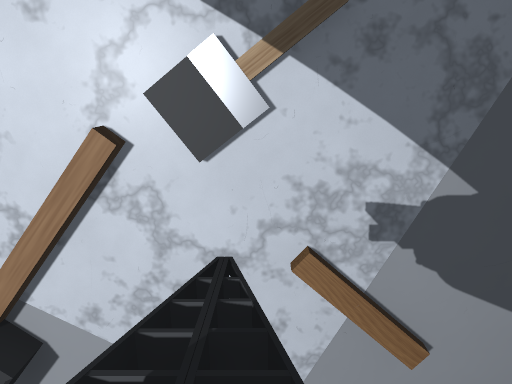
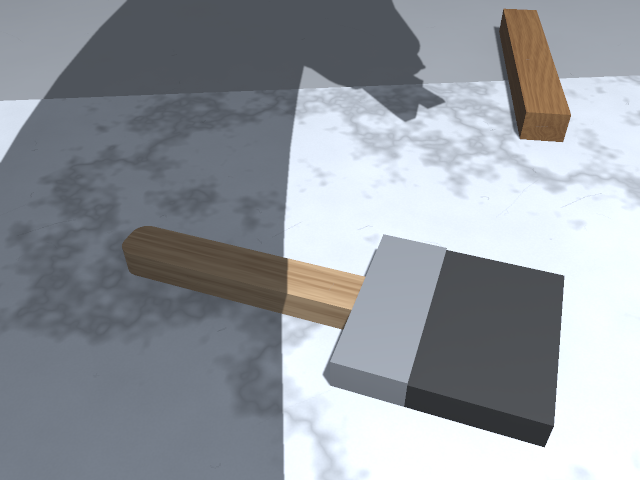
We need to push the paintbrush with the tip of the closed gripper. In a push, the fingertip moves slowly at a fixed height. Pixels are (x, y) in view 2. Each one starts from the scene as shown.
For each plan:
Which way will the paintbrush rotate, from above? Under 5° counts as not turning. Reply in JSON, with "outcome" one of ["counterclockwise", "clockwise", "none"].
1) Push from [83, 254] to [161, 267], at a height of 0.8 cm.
{"outcome": "none"}
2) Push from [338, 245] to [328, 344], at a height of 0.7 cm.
{"outcome": "counterclockwise"}
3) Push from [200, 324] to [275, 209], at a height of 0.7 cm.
{"outcome": "clockwise"}
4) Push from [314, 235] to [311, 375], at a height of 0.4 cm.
{"outcome": "counterclockwise"}
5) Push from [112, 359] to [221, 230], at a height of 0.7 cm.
{"outcome": "clockwise"}
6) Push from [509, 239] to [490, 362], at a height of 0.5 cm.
{"outcome": "clockwise"}
